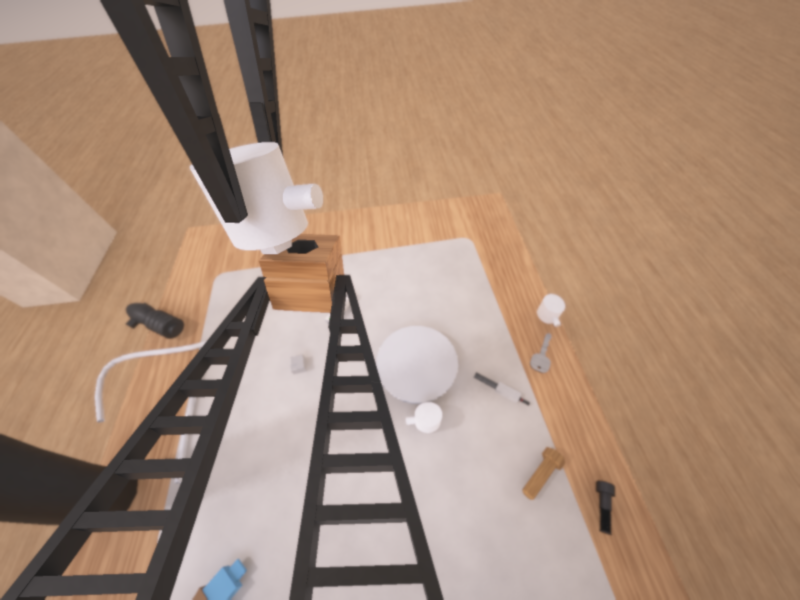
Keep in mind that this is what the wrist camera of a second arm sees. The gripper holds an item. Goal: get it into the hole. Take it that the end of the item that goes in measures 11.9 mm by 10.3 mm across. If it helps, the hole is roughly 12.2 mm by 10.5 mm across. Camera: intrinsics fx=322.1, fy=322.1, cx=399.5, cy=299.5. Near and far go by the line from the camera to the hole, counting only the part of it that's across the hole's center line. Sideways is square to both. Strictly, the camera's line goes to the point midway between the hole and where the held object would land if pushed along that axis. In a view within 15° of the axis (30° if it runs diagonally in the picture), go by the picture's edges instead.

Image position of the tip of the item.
(277, 246)
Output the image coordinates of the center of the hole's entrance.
(301, 246)
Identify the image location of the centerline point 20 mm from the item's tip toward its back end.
(252, 192)
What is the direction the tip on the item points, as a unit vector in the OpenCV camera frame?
[0.17, 0.76, 0.63]
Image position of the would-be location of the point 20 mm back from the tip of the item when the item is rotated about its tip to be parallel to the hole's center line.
(264, 190)
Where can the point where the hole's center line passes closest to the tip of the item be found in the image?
(300, 239)
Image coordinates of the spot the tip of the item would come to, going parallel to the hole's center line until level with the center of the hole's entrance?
(279, 254)
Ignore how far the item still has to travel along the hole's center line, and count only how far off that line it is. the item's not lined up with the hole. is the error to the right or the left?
to the left
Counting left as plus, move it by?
-8 mm
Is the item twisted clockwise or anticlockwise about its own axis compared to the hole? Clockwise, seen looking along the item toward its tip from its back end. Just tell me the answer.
clockwise
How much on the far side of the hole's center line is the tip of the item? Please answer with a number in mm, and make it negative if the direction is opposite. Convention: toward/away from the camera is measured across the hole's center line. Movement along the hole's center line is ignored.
-3
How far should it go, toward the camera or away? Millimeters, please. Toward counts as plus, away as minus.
-3 mm
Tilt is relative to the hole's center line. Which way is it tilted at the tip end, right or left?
right
